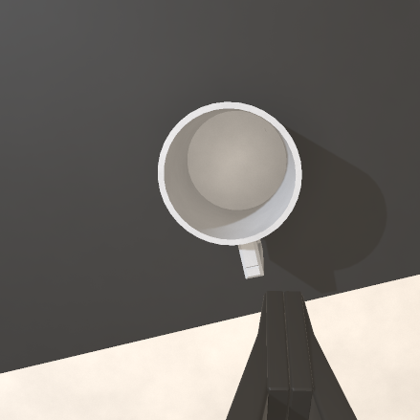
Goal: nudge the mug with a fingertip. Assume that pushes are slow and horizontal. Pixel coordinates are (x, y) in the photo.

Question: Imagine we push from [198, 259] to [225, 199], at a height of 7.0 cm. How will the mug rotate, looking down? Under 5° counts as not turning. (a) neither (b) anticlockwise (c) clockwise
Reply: a
